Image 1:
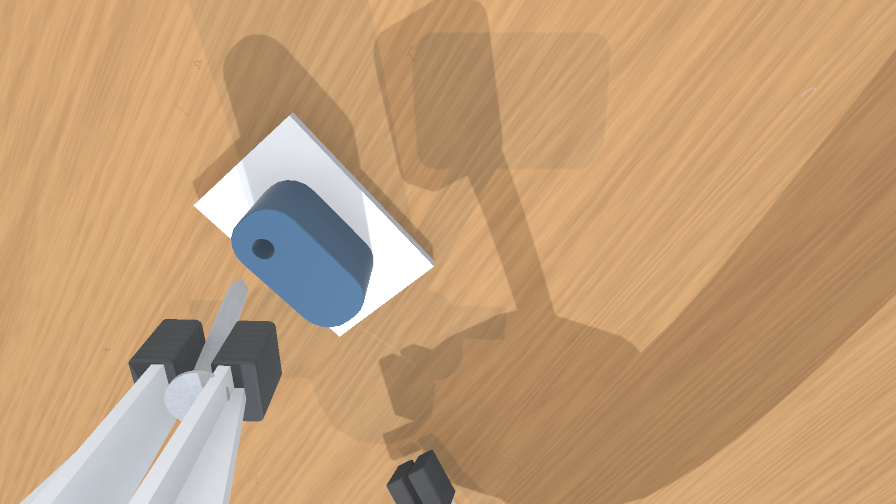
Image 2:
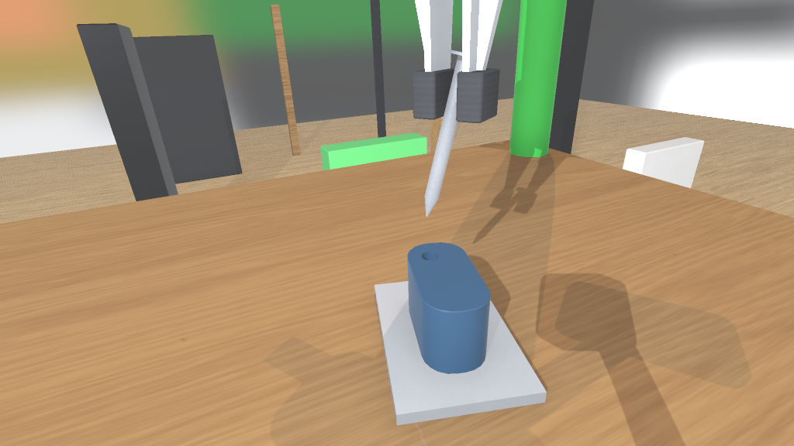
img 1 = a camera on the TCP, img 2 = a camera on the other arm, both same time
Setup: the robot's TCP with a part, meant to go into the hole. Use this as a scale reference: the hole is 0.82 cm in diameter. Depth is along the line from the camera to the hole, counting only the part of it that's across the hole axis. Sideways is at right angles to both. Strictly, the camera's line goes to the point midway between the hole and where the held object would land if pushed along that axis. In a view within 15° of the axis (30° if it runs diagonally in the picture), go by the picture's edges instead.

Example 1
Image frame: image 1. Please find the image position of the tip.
[242, 279]
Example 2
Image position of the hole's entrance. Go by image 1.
[263, 249]
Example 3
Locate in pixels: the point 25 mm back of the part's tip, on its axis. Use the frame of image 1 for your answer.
[229, 313]
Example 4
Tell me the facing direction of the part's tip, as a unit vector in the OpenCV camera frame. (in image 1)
[-0.20, -0.34, 0.92]
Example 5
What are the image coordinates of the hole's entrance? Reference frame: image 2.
[430, 255]
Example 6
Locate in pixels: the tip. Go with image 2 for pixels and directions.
[426, 216]
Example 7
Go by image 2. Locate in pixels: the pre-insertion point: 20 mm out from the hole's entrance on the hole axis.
[430, 216]
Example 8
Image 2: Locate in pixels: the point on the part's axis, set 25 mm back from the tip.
[440, 162]
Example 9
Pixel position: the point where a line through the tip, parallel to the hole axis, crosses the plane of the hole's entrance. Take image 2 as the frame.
[427, 256]
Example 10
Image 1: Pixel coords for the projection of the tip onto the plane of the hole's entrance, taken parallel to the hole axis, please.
[261, 252]
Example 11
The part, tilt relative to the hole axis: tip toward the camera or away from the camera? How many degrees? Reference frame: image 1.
12° away
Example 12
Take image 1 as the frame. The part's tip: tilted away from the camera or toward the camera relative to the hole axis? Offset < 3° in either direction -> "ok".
Away
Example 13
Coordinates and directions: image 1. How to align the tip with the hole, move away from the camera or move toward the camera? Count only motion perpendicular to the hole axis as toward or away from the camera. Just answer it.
Toward
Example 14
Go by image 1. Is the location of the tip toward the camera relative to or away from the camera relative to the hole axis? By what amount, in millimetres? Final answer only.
1.6 mm away
